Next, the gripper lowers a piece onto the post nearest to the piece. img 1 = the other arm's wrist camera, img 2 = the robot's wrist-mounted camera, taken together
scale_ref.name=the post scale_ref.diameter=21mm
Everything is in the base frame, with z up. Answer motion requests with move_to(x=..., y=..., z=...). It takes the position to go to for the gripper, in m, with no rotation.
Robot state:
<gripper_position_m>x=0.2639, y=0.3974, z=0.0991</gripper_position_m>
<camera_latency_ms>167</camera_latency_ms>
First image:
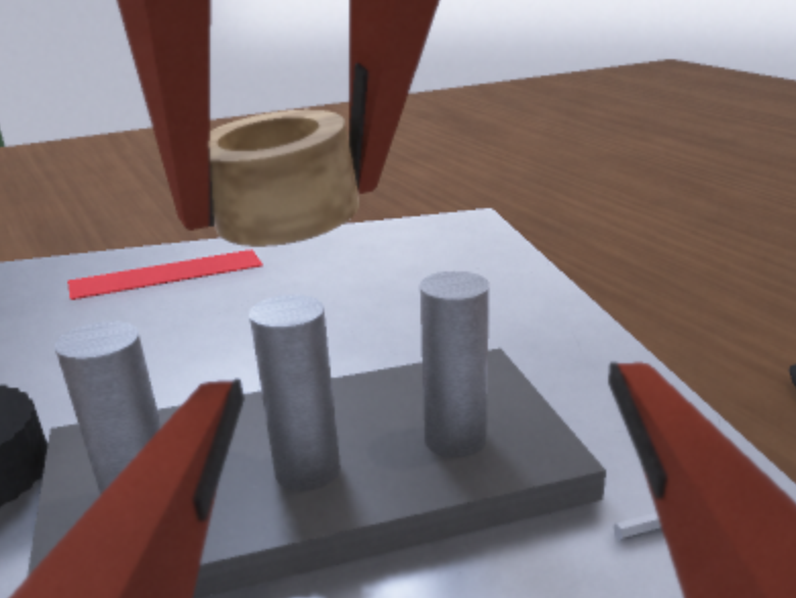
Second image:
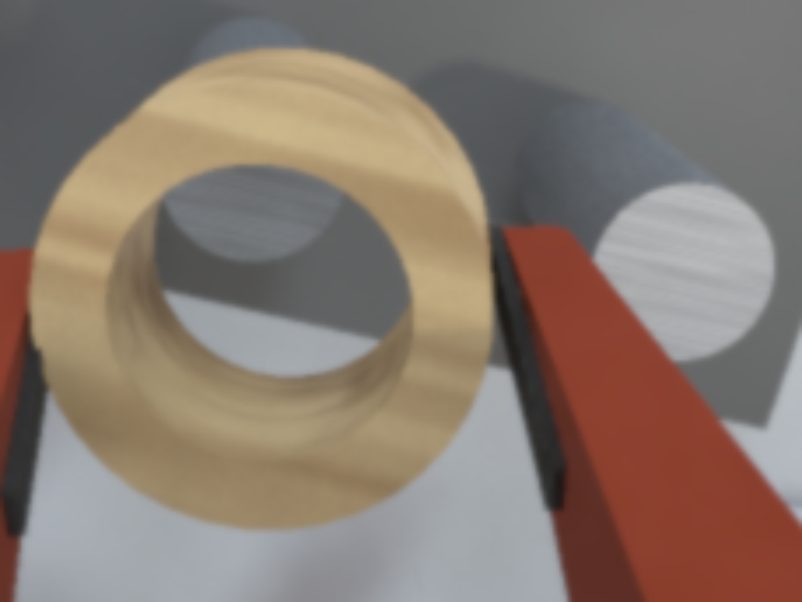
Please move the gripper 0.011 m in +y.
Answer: move_to(x=0.2639, y=0.4084, z=0.0991)
